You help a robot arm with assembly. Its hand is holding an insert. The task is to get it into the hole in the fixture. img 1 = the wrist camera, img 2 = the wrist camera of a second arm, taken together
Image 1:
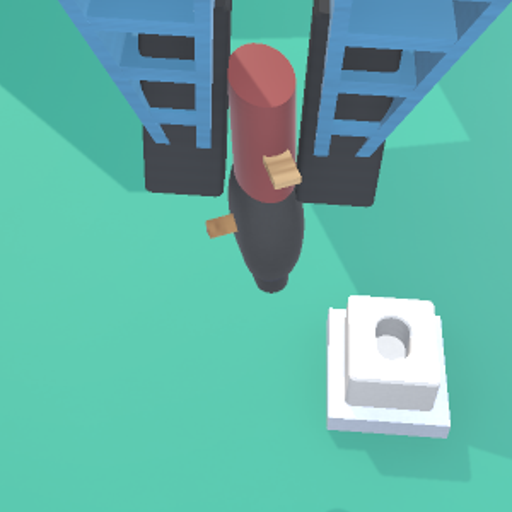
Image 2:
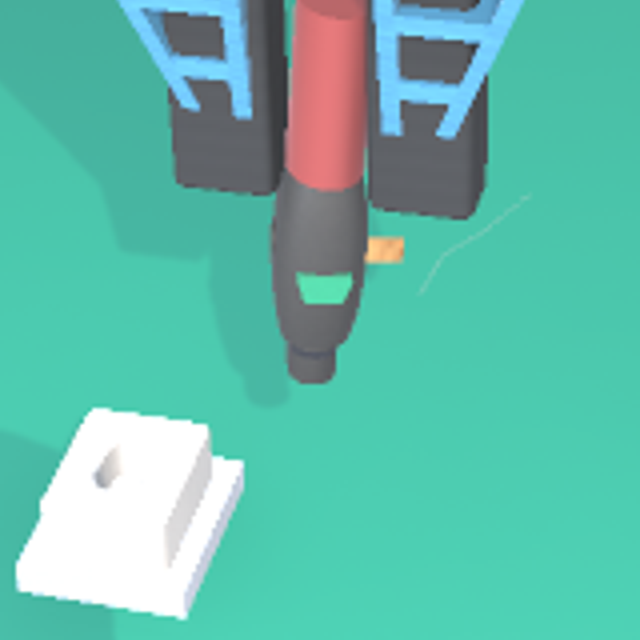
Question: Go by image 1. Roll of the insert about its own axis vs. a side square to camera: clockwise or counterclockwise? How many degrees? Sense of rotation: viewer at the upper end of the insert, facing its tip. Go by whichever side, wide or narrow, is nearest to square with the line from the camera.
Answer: Counterclockwise, 17°
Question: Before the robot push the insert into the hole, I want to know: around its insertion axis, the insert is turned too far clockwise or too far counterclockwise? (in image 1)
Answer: Too far counterclockwise
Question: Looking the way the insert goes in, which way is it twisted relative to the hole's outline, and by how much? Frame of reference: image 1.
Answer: Counterclockwise, 21°
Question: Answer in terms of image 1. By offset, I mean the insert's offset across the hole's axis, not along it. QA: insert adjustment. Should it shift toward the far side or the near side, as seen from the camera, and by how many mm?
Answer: Far side, 4.5 mm
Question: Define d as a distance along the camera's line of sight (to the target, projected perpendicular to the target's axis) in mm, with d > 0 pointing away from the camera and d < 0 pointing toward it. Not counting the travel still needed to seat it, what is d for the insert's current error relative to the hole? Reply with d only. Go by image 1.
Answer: -4.5
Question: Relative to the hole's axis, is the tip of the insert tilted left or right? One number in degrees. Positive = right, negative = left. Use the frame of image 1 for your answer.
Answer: 3
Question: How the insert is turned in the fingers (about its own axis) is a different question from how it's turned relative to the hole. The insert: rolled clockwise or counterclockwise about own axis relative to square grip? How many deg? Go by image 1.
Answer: Counterclockwise, 21°
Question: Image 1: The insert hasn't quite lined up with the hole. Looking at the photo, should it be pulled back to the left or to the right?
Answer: It should be pulled back to the right.
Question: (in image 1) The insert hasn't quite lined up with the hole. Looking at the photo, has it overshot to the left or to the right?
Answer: It has overshot to the left.
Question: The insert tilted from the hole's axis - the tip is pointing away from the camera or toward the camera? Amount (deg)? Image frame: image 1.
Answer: Away, 7°
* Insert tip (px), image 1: (268,271)
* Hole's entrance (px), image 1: (393,337)
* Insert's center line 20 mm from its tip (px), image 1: (265,188)
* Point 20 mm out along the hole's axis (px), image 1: (412,255)
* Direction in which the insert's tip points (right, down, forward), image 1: [0.06, 0.59, 0.81]
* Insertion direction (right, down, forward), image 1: [-0.02, 0.68, 0.73]
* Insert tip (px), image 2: (309,364)
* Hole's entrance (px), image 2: (125,464)
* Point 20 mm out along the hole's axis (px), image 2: (108,319)
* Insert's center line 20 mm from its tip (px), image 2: (322,194)
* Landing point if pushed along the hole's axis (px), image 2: (315,481)
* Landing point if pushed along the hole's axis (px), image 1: (262,337)
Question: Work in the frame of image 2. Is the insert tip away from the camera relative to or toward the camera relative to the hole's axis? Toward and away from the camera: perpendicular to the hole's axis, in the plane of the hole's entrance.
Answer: Toward
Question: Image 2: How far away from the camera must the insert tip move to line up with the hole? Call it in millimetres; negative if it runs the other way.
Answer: 5.6
